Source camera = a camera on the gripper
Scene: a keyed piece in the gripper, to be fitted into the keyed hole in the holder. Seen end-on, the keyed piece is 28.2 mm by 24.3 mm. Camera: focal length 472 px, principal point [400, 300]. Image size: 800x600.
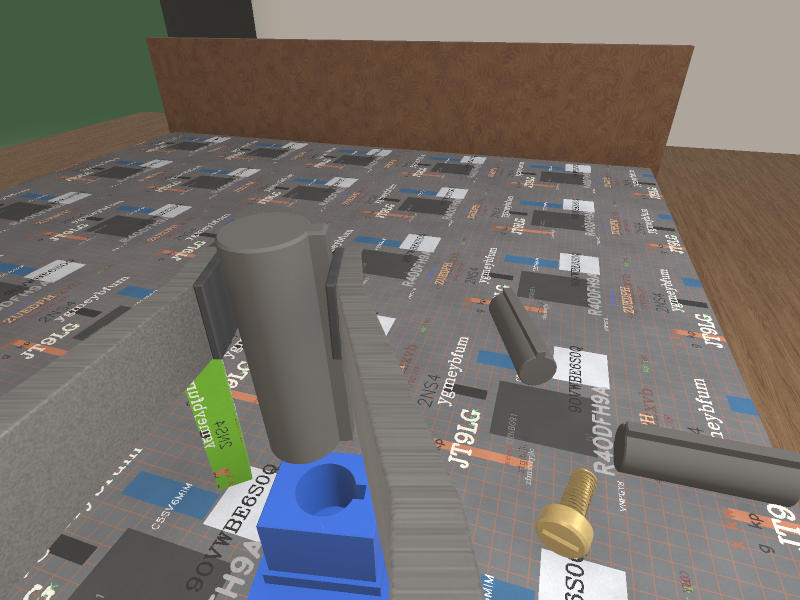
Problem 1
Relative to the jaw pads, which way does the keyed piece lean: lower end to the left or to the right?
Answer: right

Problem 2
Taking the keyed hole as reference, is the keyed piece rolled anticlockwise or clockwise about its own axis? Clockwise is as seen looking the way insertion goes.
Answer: anticlockwise

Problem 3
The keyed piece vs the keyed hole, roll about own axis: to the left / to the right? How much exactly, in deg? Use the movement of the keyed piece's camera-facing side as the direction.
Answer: right, 6°

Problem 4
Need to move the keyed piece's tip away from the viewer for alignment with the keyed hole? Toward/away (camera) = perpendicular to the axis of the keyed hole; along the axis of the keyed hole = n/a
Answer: yes

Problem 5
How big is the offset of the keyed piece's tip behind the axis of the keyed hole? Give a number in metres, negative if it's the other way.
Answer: -0.0094

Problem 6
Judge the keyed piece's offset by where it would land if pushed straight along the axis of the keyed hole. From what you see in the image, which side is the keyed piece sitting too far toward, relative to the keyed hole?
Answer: The left

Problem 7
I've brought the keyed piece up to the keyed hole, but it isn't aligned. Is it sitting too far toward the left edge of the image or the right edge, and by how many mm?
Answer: The left edge, 4.0 mm

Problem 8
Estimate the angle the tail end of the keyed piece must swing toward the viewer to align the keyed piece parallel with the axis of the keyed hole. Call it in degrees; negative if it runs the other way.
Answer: +1
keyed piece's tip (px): [306, 436]
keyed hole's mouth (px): [325, 488]
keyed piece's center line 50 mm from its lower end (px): [281, 313]
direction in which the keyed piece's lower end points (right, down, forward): [0.04, 0.85, 0.53]
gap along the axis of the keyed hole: 0.0424 m
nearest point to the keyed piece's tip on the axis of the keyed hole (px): [315, 413]
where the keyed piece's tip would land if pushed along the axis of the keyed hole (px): [319, 511]
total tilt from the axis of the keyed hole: 2°
